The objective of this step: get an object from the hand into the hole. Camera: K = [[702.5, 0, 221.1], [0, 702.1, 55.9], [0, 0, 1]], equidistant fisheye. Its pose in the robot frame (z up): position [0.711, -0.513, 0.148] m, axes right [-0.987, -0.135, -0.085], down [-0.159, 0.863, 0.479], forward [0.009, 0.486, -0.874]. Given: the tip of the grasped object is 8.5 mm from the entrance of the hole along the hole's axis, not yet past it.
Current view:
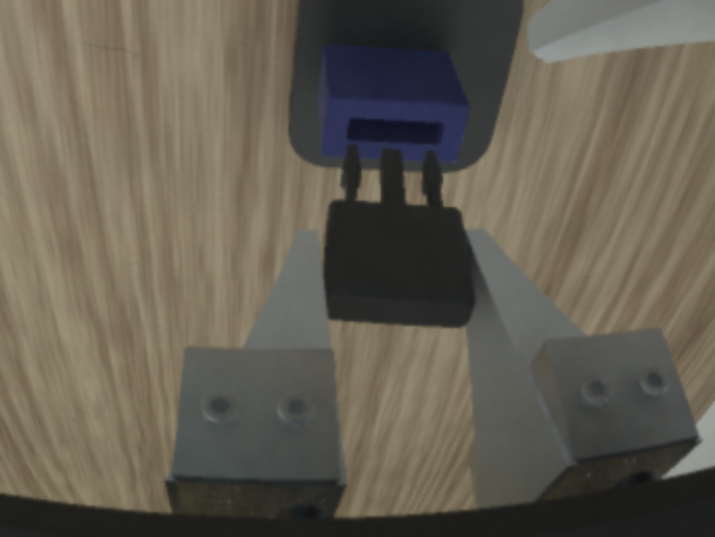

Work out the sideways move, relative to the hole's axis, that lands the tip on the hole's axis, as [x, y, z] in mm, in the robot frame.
[-2.1, -0.4, 0.0]
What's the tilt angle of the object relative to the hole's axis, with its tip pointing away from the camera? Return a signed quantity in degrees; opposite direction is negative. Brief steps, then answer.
If it were straight, the object would be seen about 38° from end-on
It's seen about 34° from end-on
Its rear end leans 38 - 34 = 4° closer to the camera, so its tip points farther from the camera
So: 4
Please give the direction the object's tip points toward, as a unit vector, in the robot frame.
[-0.09, 0.02, -1.00]
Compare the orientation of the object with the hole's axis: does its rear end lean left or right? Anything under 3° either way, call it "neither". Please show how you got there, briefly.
Tip at (390, 157)
30 mm back along its center line: (396, 264)
If it were straight, that would be at (410, 270)
The difference has a component of 13.0 px left
At about 6.37 px/mm, that's 13.0 / 6.37 = 2.0 mm
Its rear end leans asin(2.0 / 30) = 4° that way, so its tip points right
So: Left
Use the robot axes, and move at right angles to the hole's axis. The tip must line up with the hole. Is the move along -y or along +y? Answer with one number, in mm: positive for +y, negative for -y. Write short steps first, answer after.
Move right ≈ 2.0 mm, along [-0.91, -0.42, 0.00]
Move farther from the camera ≈ 0.5 mm, along [-0.42, 0.91, 0.00]
y: 2.0 × -0.42 + 0.5 × 0.91 = -0.4 mm
So: -0.4
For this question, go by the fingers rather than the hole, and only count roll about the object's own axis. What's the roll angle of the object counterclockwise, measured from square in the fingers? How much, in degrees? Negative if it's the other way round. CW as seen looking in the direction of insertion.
0
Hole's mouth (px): (395, 131)
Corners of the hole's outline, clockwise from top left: (349, 117), (445, 122), (440, 145), (345, 140)
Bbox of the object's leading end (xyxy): [345, 144, 435, 169]
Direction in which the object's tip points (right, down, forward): [0.17, -0.44, 0.88]
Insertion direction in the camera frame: [0.08, -0.48, 0.87]
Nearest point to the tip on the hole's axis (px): (401, 156)
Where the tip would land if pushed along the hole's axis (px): (385, 131)
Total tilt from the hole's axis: 5°
